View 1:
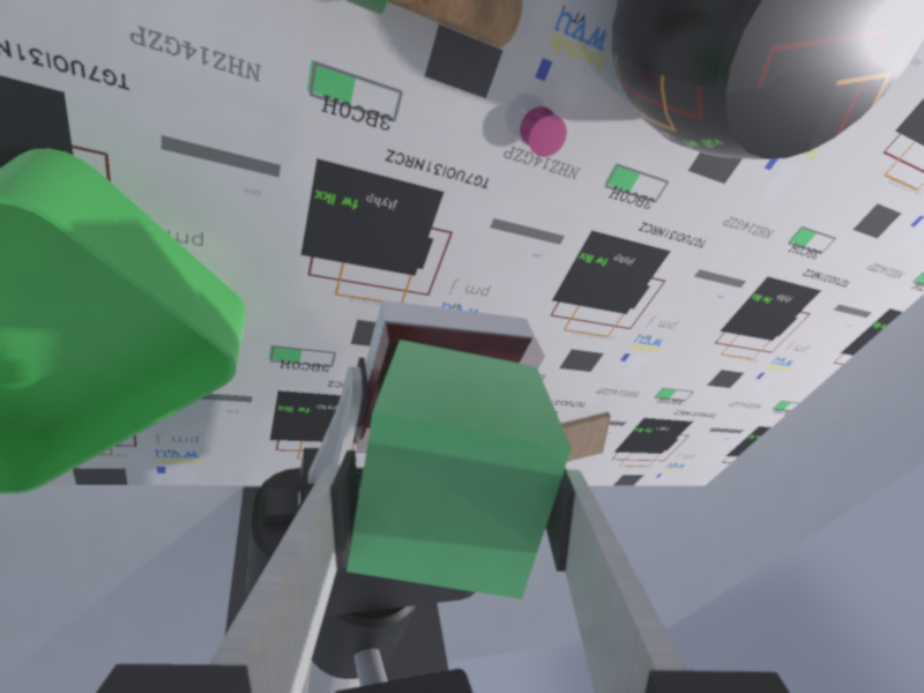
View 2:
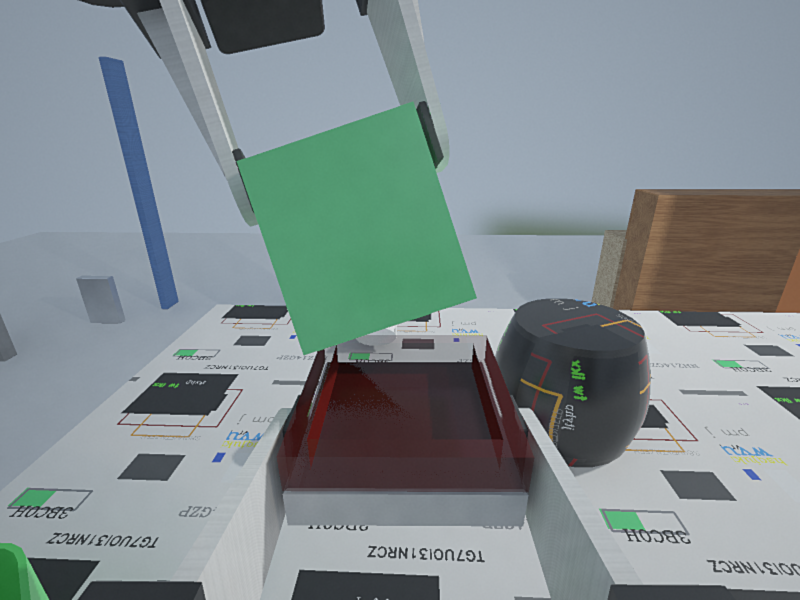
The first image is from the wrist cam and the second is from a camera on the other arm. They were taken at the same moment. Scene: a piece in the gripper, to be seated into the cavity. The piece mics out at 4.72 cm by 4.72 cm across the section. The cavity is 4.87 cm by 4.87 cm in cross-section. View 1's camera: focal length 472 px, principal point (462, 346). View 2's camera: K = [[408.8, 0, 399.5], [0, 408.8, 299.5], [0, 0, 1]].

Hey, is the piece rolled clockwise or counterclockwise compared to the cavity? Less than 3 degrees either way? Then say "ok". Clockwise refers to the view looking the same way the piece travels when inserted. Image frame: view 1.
counterclockwise
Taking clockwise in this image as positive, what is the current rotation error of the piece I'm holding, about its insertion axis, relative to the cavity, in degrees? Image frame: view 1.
-4°
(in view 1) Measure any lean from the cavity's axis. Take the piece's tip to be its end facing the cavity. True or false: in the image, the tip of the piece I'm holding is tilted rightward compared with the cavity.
True
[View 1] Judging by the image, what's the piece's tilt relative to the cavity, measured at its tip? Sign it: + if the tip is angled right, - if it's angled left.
7°
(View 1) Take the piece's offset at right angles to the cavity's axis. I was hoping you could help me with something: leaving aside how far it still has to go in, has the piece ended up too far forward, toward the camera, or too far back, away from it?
forward
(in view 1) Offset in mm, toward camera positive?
12.9 mm
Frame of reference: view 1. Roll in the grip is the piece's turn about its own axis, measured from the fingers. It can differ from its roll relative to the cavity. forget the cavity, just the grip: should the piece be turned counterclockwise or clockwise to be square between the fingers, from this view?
counterclockwise
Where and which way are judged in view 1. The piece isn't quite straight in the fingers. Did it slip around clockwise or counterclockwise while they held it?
It slipped around clockwise, 10 degrees.
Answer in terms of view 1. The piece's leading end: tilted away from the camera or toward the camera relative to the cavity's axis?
away
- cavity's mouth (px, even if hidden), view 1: (447, 405)
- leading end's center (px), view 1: (455, 415)
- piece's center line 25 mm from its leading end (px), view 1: (454, 453)
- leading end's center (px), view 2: (392, 318)
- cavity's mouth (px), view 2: (404, 382)
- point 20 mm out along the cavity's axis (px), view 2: (404, 323)
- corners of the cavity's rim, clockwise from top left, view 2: (336, 342), (473, 342), (503, 439), (307, 439)
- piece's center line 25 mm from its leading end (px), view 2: (366, 243)
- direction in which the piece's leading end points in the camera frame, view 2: [0.31, 0.95, 0.04]
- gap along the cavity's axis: 15.3 mm
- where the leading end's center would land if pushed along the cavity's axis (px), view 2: (392, 360)
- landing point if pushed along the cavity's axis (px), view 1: (446, 383)
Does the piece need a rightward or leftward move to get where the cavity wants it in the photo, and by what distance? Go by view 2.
Rightward, 3.8 mm
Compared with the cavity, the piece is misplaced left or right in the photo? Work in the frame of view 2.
Left
